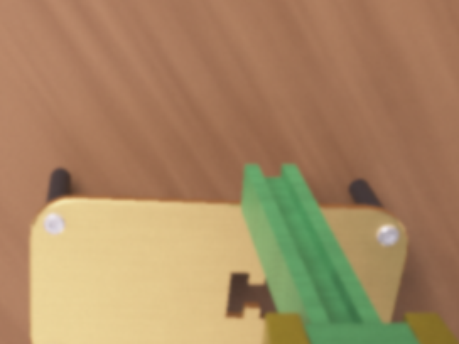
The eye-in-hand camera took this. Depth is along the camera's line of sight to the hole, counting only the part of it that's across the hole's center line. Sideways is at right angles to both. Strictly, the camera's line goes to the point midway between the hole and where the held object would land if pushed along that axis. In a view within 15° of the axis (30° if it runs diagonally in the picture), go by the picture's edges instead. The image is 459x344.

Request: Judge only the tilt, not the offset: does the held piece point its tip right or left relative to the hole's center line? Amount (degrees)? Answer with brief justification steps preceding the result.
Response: Tip at [267, 187]
50 mm back along its center line: [326, 317]
If it were straight, that would be at [318, 315]
The difference has a component of 7.4 px right
At about 6.49 px/mm, that's 7.4 / 6.49 = 1.1 mm
Its tail end leans asin(1.1 / 50) = 1° that way, so its tip points left
So: left, 1 degree
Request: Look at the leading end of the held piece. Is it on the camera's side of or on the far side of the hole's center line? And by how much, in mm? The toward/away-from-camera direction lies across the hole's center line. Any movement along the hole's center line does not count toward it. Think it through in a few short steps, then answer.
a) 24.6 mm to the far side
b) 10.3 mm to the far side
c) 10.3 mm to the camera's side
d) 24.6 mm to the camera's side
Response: Tip at [267, 187], hole at [254, 296]
Gap along the axis ≈ 0.3 mm
Pushed straight in, it lands at [267, 187]
Its miss has a component of 99.7 px towards the camera
Scale that way ≈ 4.05 px/mm
Offset = 99.7 / 4.05 = 24.6 mm
So: d
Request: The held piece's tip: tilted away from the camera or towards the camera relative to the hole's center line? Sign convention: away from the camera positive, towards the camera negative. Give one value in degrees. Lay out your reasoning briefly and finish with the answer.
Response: Tip at [267, 187]
50 mm back along its center line: [326, 317]
If it were straight, that would be at [318, 315]
The difference has a component of 4.7 px away from the camera
At about 5.26 px/mm, that's 4.7 / 5.26 = 0.9 mm
Its tail end leans asin(0.9 / 50) = 1° that way, so its tip points towards the camera
So: -1
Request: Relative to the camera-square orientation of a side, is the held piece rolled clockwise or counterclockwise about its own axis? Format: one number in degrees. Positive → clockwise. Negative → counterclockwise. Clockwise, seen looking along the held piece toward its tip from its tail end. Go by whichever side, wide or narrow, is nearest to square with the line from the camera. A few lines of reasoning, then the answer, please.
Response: Across its tip, its midline runs from [242, 188] to [292, 187]
Square to the camera, that would run from [244, 198] to [291, 177]
So it's rolled about 27° clockwise
So: 27
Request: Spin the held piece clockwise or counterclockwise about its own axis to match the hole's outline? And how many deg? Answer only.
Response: clockwise, 2 degrees
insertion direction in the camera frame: [0.00, -0.49, 0.87]
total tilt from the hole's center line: 2 degrees
